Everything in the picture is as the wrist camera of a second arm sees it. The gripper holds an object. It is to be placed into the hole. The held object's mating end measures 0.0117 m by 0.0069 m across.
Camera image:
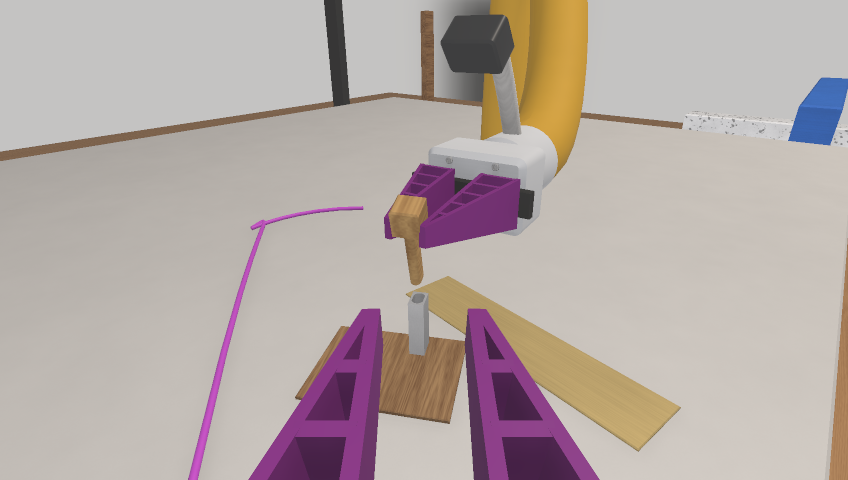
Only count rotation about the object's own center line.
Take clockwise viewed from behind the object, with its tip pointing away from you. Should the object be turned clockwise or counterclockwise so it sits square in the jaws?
Clockwise
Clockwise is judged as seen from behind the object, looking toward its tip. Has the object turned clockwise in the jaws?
No
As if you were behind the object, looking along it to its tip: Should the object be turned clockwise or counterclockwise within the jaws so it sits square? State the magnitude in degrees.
Clockwise, 15°
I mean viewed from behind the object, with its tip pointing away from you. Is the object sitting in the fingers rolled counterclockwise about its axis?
Yes
